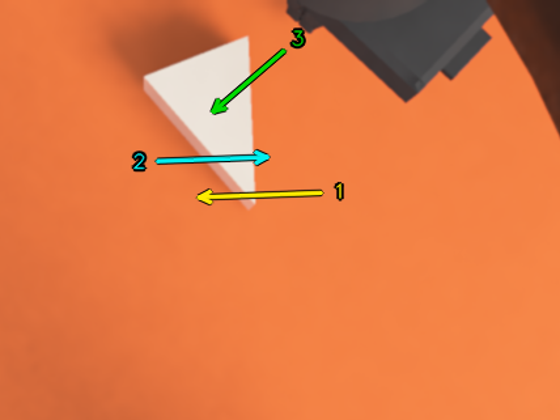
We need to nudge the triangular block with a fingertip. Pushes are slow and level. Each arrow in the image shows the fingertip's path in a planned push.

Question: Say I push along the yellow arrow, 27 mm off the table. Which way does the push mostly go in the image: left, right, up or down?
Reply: left

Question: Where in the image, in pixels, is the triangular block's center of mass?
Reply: (213, 111)

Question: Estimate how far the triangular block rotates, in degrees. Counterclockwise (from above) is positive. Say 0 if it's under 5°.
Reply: -36
